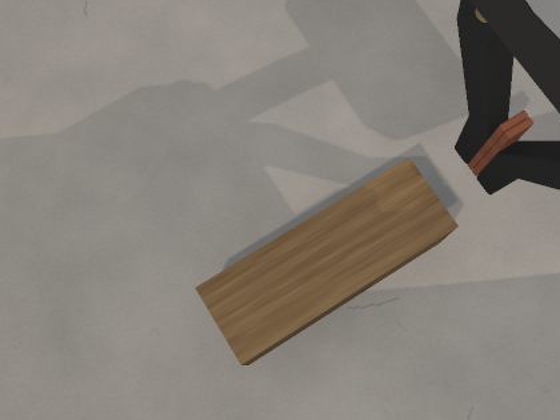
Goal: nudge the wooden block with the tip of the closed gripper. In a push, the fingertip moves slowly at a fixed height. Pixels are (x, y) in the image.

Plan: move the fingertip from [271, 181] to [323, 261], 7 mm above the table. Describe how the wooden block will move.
It slides along with almost no turn.
